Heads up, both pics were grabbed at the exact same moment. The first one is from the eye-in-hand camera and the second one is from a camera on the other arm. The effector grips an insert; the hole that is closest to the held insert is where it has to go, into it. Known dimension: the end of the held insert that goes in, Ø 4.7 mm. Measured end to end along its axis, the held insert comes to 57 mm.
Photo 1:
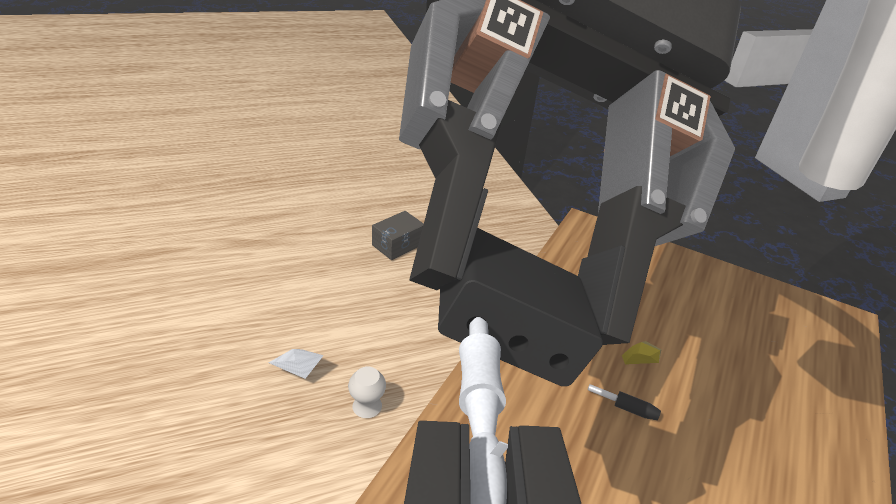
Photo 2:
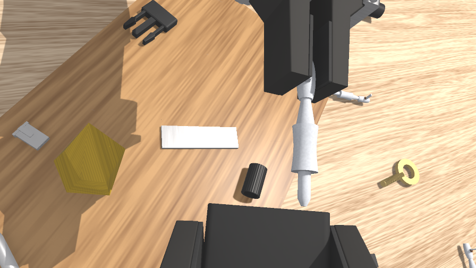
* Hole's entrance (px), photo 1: (476, 324)
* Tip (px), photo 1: (478, 320)
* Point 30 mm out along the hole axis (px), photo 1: (480, 406)
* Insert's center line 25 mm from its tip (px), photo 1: (481, 386)
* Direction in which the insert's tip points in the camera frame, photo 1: [0.02, -0.46, 0.89]
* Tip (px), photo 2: (303, 206)
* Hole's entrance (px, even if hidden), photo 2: (300, 210)
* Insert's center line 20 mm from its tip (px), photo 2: (304, 151)
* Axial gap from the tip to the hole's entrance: 1.6 mm
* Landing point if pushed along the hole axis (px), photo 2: (303, 211)
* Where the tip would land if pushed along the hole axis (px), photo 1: (478, 316)

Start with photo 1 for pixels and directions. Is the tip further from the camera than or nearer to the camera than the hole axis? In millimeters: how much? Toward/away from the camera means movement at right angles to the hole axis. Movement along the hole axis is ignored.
2.6 mm nearer

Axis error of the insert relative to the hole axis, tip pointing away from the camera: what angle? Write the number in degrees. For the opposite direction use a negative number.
0

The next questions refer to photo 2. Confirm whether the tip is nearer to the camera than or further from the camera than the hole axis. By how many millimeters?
2.3 mm nearer

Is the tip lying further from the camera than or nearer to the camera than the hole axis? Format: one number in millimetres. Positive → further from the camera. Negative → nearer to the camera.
-2.3
